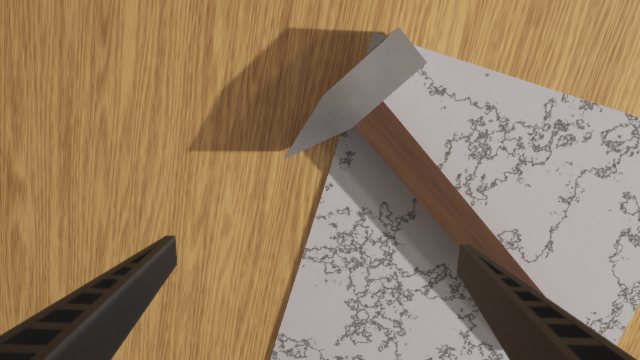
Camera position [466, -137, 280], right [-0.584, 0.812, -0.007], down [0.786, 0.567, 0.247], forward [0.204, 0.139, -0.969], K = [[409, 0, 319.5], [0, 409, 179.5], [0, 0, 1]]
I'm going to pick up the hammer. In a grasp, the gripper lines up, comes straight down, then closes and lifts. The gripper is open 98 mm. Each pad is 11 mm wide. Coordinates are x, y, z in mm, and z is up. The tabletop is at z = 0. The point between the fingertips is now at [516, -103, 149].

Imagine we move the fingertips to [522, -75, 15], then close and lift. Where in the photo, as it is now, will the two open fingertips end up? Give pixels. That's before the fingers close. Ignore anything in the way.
[275, 197] and [420, 201]

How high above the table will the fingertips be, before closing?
15 mm

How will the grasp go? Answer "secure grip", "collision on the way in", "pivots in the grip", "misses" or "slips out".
collision on the way in
